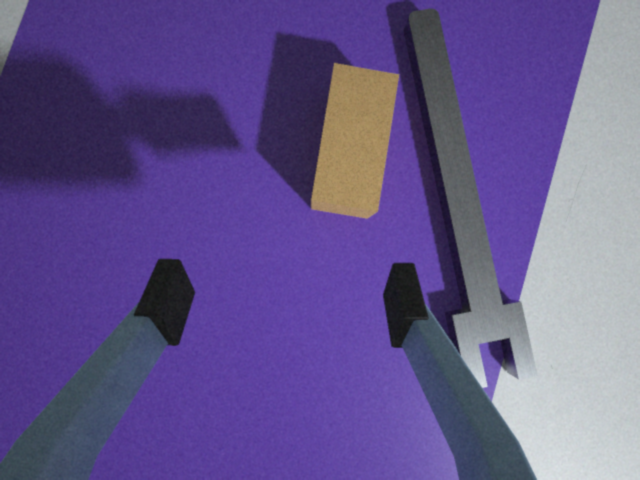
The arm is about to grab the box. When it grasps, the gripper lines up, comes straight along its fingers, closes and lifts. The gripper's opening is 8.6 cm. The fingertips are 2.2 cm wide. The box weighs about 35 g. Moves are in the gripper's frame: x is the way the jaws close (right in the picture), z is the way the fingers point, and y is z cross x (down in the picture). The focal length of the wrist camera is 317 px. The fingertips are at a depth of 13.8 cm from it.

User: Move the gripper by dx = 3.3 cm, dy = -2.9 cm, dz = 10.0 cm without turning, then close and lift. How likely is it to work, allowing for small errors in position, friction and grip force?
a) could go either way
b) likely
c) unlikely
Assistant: c

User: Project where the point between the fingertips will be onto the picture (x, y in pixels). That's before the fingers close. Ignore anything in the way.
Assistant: (354, 111)

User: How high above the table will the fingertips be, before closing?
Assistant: 5.0 cm

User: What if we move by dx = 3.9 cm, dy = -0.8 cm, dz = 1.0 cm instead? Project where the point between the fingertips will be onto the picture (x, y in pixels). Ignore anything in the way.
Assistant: (378, 249)

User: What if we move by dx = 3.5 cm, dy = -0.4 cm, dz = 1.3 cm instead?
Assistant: (367, 251)

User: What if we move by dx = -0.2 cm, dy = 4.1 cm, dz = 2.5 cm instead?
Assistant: (291, 284)

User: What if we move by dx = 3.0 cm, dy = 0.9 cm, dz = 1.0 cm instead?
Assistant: (353, 273)

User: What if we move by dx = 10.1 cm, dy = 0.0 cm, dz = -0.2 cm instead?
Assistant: (519, 285)

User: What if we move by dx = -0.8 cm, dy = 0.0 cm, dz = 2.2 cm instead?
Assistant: (276, 241)

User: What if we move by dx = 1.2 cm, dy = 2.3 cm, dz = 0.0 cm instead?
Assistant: (315, 305)
